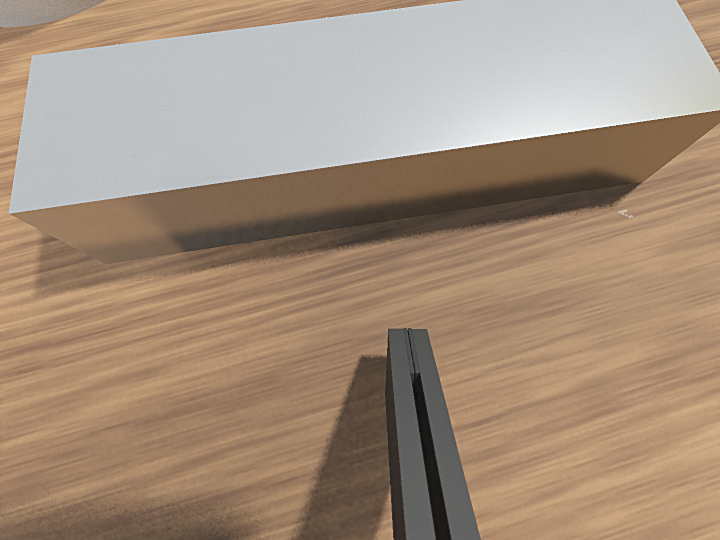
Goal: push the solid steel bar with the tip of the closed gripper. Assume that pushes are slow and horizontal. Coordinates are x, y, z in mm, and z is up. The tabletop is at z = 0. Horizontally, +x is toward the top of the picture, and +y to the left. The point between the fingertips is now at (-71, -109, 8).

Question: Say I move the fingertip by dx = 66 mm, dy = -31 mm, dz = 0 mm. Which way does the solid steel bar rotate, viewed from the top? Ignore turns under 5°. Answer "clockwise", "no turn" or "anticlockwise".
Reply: anticlockwise

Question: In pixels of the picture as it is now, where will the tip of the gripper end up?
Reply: (500, 134)

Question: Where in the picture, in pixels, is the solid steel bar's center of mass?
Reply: (371, 125)
